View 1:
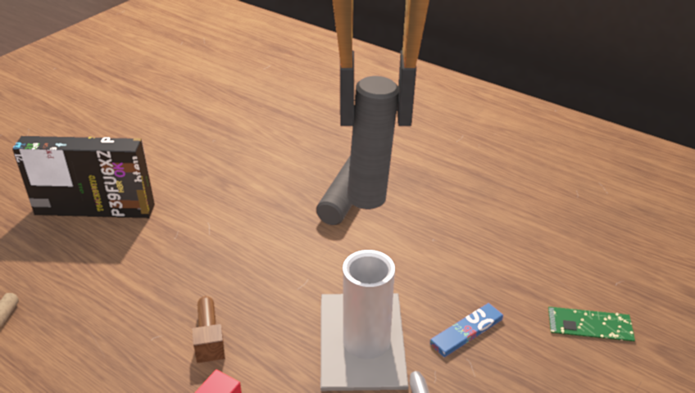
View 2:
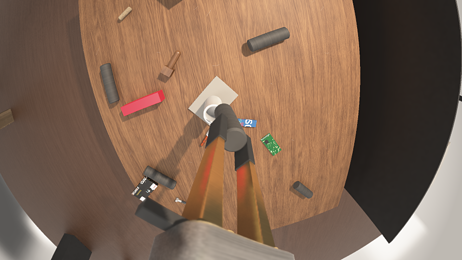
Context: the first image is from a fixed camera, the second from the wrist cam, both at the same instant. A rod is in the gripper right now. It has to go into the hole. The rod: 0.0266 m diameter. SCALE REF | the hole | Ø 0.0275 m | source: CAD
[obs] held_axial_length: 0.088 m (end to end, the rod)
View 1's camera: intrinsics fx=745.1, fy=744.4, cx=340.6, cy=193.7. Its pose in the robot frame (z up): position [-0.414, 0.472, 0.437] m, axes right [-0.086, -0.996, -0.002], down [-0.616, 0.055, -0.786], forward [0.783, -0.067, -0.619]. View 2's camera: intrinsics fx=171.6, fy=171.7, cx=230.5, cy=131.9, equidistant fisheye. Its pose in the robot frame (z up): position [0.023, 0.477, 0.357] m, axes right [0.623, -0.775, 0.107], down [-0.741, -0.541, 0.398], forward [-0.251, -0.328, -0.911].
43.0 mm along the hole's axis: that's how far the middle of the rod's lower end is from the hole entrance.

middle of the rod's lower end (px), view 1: [366, 199]
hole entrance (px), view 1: [368, 267]
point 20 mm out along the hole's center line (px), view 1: [369, 246]
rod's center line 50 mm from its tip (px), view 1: [372, 137]
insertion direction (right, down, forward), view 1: [0.00, 0.79, 0.62]
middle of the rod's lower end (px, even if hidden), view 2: [223, 111]
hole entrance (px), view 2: [213, 114]
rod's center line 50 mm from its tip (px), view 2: [228, 125]
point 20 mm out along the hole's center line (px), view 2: [213, 118]
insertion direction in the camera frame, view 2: [-0.11, -0.40, 0.91]
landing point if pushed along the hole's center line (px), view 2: [221, 104]
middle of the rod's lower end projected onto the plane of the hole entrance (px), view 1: [365, 246]
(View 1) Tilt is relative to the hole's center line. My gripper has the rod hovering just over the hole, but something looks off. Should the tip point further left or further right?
Further right.
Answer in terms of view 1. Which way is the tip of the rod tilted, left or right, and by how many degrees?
Left, 3 degrees
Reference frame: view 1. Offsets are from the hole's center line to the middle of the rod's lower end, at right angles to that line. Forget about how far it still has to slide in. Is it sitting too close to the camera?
No
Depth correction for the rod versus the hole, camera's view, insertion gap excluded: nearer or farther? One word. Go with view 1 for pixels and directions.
nearer
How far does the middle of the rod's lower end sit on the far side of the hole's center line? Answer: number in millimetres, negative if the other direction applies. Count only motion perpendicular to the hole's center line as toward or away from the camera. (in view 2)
-15.8
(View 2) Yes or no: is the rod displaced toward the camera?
Yes
